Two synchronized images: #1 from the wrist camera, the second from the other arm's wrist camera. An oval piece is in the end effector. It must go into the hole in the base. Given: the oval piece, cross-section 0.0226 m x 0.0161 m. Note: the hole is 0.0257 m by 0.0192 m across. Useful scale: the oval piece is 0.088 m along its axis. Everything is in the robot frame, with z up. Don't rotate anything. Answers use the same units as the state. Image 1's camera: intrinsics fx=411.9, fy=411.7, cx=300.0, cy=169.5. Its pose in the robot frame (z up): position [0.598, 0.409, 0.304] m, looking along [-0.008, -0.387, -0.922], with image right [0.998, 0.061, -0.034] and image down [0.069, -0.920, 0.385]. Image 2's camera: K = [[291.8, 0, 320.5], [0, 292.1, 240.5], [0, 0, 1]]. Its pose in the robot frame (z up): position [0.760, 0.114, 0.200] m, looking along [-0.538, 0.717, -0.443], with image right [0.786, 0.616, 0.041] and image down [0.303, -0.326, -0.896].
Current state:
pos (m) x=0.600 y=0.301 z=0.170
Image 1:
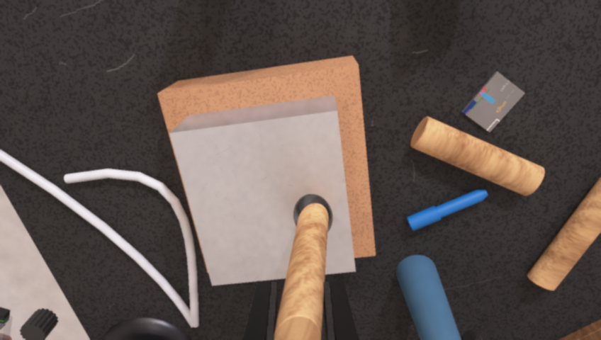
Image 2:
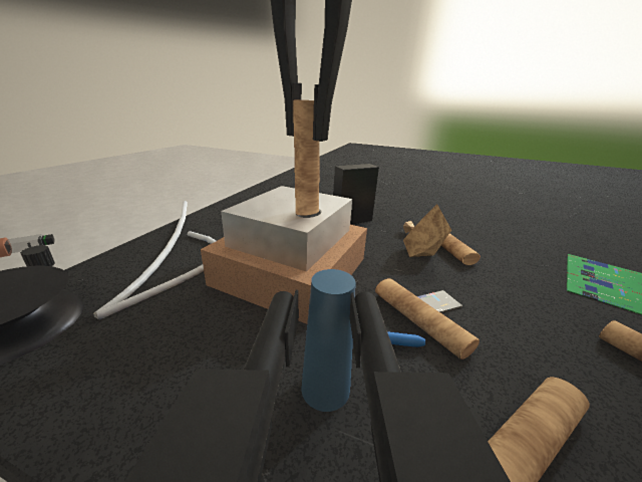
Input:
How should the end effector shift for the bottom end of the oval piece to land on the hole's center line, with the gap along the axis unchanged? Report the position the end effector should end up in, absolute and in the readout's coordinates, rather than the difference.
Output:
x=0.600 y=0.303 z=0.170
